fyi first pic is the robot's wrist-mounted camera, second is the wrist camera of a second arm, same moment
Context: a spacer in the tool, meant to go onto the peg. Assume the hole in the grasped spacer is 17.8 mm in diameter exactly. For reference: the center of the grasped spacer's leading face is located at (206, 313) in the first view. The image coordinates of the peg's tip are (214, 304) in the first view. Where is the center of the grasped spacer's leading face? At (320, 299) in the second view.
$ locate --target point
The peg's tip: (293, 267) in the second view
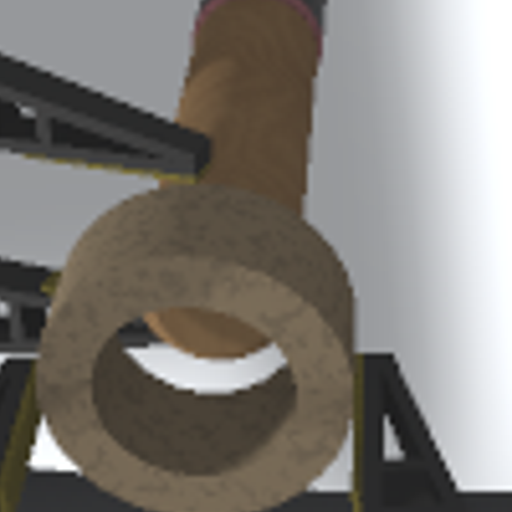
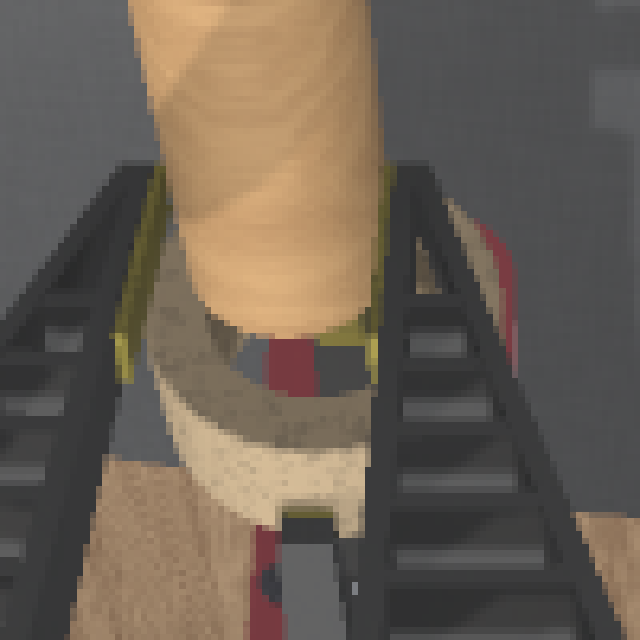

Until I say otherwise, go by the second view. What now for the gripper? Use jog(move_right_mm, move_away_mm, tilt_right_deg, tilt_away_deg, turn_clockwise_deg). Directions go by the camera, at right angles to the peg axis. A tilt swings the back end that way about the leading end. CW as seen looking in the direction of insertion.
jog(-1.6, 0.5, 0, 0, 0)
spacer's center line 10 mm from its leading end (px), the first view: (196, 374)
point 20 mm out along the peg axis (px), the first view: (194, 429)
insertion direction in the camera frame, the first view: [-0.01, -0.35, 0.94]
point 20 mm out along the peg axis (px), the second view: (317, 404)
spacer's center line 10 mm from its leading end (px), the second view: (332, 369)
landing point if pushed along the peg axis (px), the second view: (315, 269)
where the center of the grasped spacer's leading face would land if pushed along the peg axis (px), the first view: (210, 289)
